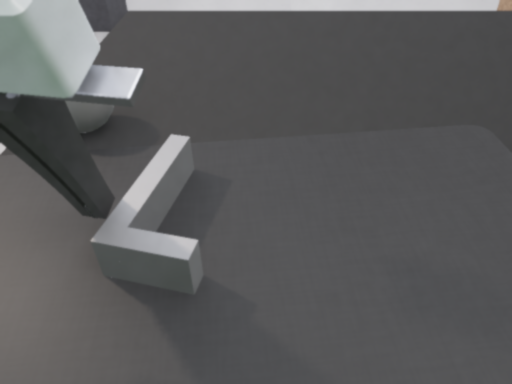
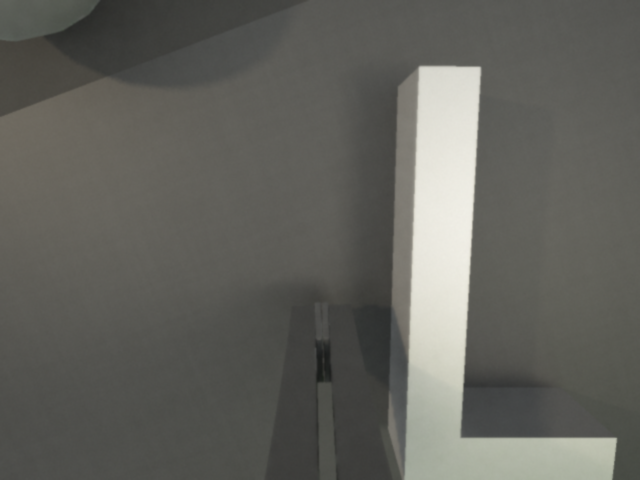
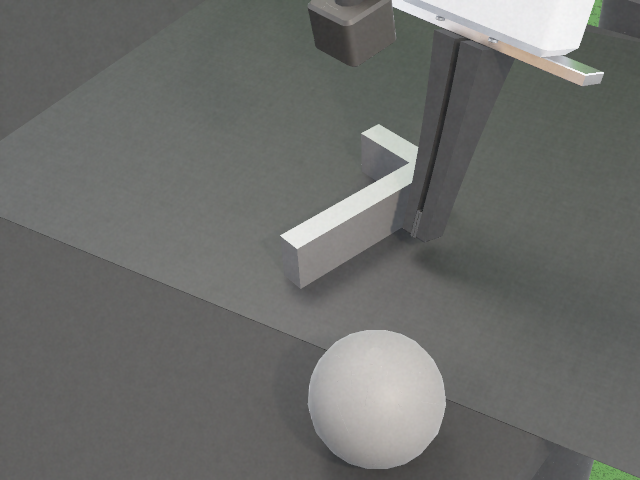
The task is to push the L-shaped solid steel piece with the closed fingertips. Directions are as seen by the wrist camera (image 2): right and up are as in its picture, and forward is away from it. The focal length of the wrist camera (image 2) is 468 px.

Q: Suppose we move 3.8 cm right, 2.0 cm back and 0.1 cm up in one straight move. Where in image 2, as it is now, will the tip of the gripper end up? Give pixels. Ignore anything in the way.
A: (469, 332)

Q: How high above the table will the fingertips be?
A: 3.3 cm

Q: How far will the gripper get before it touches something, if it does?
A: About 1.6 cm

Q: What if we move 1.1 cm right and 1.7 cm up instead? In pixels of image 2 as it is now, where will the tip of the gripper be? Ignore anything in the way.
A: (357, 266)
